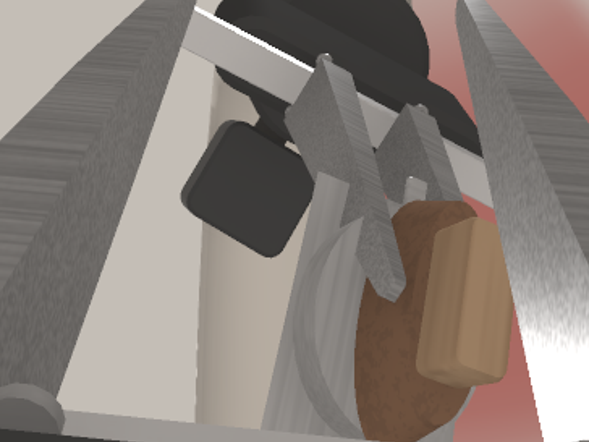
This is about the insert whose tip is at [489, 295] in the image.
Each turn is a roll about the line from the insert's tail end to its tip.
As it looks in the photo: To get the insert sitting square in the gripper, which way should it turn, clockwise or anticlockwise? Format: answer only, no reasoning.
clockwise
